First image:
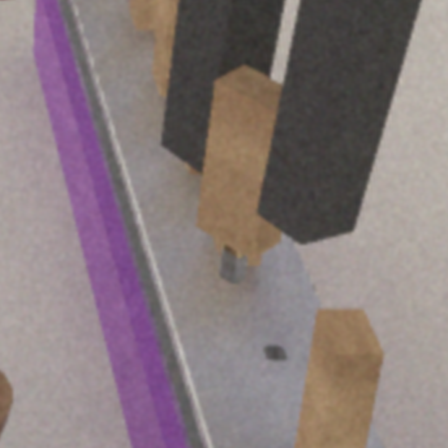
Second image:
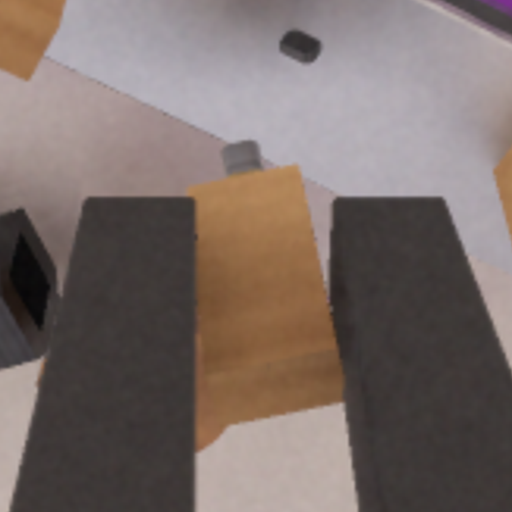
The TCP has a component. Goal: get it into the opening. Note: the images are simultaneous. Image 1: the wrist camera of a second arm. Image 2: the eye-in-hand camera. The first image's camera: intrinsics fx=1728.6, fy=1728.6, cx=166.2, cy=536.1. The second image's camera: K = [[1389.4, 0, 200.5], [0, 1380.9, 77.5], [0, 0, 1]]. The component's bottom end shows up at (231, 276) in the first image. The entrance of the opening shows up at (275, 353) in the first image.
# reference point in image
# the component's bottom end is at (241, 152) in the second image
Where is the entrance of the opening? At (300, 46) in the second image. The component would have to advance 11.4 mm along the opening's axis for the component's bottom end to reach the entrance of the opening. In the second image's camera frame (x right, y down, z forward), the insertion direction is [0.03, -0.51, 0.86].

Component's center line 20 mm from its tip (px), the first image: (250, 156)
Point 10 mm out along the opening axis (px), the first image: (284, 294)
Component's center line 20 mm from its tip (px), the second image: (263, 297)
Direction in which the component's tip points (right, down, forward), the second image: [-0.07, -0.56, 0.82]
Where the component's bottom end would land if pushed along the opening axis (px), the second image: (241, 90)
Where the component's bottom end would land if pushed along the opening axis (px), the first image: (222, 344)
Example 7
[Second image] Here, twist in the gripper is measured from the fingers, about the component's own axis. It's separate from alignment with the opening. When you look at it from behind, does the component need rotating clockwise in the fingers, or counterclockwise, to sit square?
clockwise
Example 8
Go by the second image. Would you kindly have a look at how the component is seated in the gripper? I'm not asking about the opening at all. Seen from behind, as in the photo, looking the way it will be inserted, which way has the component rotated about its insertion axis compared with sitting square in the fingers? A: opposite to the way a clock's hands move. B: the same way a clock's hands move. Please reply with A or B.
A
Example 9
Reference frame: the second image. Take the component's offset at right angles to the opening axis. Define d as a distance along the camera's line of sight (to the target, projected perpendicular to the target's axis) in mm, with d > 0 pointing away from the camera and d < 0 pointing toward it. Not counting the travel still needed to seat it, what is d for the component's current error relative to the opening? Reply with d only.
4.9
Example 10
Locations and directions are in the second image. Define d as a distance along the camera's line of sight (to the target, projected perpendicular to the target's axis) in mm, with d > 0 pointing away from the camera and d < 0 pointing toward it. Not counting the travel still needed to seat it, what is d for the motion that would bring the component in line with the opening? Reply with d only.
-4.9
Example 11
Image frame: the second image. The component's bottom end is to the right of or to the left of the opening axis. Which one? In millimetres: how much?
Left, 6.0 mm
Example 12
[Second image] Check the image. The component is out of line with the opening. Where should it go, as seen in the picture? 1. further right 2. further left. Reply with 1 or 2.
1
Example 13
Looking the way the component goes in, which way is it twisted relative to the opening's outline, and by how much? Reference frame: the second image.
Counterclockwise, 40.6°
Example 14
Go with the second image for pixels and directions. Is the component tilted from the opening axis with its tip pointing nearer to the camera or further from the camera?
Nearer
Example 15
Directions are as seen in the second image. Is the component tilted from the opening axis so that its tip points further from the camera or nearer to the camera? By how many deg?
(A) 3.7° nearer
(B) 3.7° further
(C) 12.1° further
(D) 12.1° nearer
A
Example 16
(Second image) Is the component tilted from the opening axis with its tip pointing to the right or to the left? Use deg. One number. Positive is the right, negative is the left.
-5.6
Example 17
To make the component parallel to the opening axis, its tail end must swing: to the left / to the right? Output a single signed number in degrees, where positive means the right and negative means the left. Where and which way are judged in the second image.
-5.6
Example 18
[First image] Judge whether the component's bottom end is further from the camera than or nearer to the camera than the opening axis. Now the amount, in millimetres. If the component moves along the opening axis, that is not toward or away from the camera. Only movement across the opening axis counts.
Further, 0.5 mm
